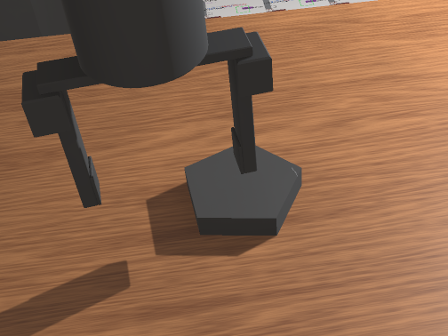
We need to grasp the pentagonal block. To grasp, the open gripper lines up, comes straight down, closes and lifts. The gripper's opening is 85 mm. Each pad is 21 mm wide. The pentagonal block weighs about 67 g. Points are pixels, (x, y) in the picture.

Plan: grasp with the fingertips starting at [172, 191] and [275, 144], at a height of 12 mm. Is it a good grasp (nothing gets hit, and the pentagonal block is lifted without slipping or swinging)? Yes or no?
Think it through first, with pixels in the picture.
Way in: clear.
The fingers overlap it by 5 mm from their tips.
Width at the pads: 64 mm
Once gripped, the pads press on it about 20° from head-on.
Weight: about 67 g
Center of mass: [241, 189], 23 mm horizontally from the middle of where it's gripped
The pads can hold that.
Answer: Yes
